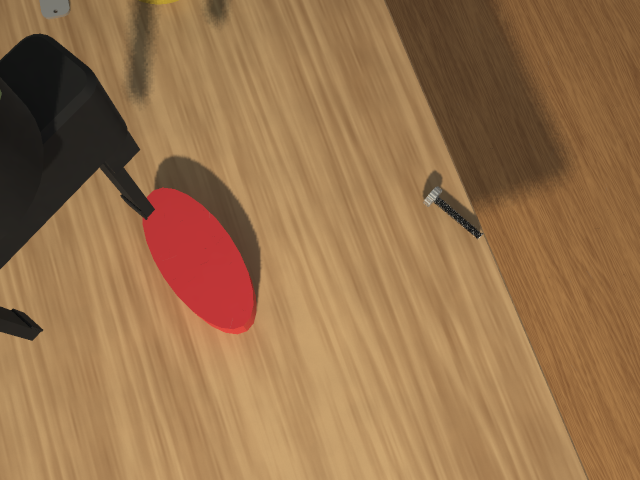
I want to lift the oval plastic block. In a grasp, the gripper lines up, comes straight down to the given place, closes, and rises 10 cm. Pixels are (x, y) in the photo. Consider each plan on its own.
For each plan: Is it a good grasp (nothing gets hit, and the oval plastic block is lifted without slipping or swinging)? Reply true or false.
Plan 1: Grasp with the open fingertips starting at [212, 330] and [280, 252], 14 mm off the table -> true
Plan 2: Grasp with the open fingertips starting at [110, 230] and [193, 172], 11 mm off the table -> false
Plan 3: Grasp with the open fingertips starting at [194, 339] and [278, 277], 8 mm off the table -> true
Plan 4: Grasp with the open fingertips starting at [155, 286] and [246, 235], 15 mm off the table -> true
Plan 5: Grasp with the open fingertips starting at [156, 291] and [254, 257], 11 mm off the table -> true
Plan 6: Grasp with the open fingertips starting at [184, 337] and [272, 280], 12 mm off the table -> true
